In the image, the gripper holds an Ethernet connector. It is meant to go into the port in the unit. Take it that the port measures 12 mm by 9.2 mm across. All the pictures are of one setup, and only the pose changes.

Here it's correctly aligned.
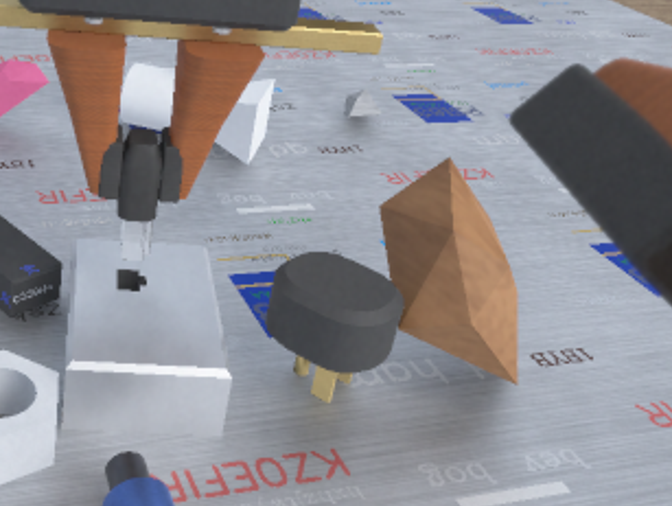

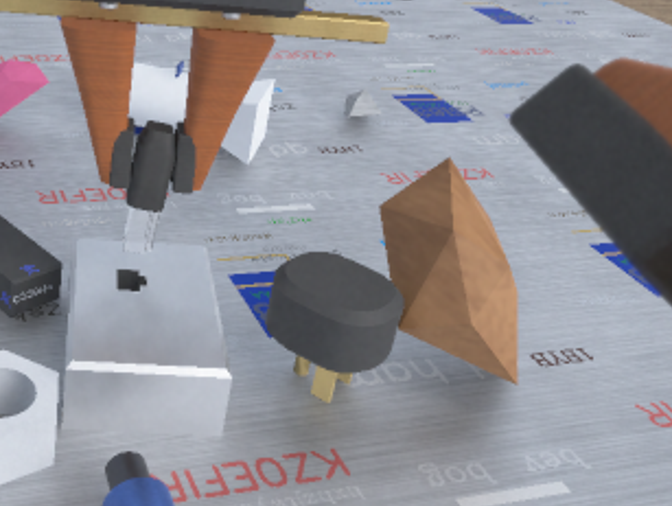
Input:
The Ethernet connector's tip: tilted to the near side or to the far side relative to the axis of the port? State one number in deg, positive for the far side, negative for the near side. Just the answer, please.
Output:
-9
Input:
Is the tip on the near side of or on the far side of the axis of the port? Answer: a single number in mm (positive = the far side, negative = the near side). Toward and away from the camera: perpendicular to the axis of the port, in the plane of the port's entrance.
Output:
2.2
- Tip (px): (133, 245)
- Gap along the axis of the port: 11.5 mm
